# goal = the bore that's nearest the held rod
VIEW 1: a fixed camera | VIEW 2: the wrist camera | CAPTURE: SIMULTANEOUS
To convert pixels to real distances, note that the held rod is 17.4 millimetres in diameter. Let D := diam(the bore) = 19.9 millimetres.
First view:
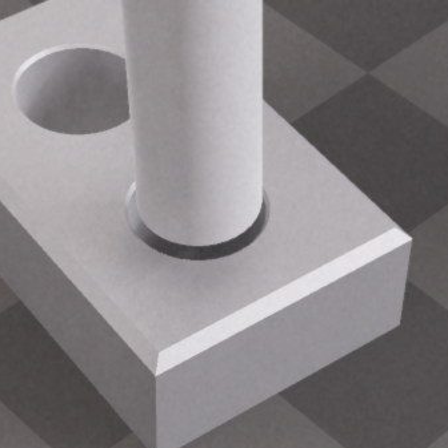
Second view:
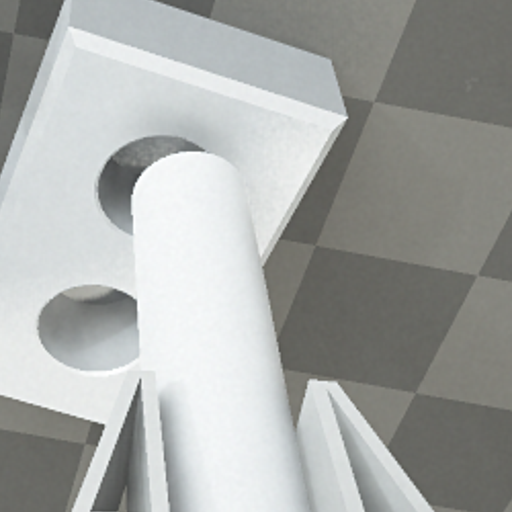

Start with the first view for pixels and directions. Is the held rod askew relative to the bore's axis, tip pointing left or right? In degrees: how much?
Right, 2°
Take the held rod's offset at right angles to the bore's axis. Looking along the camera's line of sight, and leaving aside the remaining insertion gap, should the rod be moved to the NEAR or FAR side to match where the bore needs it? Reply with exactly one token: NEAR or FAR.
FAR
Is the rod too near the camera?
Yes
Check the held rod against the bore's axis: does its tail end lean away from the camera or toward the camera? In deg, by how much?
Toward, 1°
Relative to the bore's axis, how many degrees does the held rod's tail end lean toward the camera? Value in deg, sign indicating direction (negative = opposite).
1
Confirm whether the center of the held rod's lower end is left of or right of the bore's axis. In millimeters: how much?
Right, 0.3 mm
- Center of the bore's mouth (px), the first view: (197, 207)
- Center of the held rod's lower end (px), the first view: (199, 199)
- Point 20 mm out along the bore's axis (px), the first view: (198, 102)
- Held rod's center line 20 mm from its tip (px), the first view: (195, 92)
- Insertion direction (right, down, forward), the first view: [-0.01, 0.64, 0.77]
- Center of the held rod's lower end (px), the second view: (189, 200)
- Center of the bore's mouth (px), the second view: (160, 192)
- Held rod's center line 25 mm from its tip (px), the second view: (202, 307)
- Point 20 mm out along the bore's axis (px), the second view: (163, 269)
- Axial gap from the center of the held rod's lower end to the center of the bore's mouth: 6.8 mm
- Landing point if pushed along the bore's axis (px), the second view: (187, 175)
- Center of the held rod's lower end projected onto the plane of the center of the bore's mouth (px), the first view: (198, 233)
